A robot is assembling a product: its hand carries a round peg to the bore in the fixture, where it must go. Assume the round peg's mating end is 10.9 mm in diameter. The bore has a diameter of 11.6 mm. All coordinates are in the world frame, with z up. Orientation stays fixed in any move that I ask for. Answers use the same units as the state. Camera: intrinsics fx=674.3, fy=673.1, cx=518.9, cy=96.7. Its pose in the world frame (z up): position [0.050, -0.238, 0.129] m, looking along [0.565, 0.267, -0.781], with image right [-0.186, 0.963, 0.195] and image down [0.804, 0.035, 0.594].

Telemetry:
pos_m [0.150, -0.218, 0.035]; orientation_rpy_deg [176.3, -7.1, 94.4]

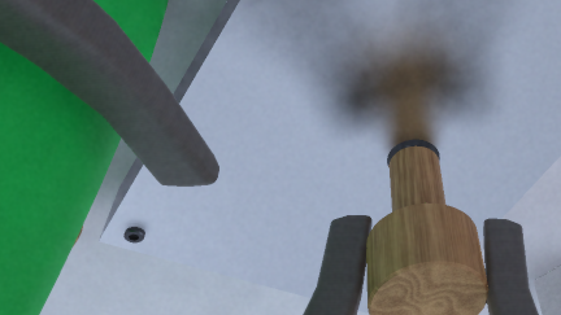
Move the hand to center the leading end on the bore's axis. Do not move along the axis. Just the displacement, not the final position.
[0.000, 0.000, 0.000]
